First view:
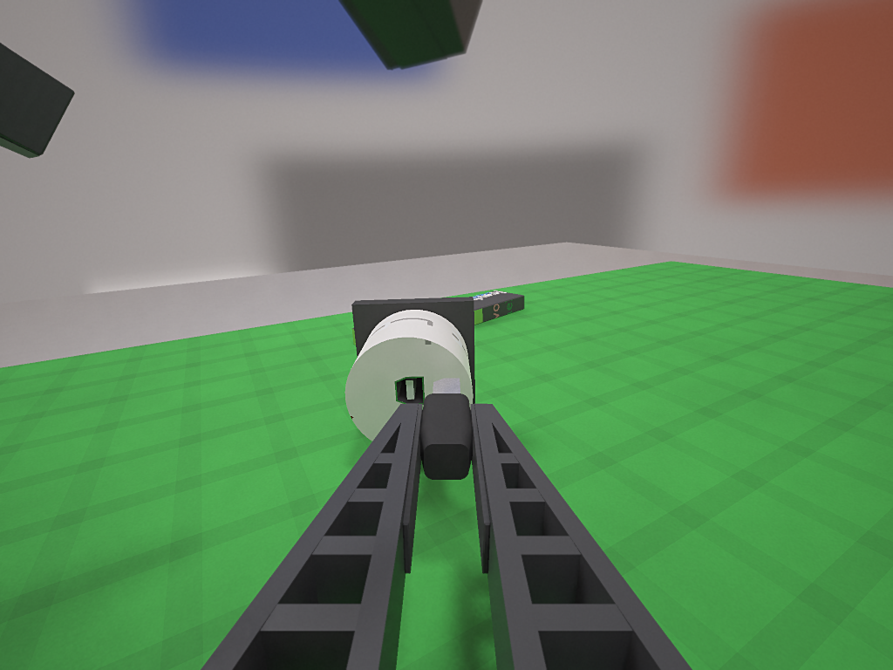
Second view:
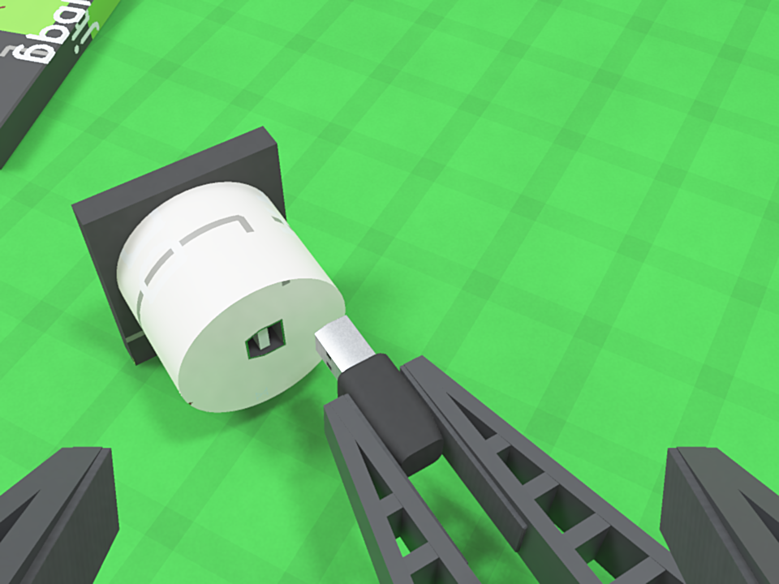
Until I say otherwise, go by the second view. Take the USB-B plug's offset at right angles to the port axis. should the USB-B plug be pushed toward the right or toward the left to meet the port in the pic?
toward the left
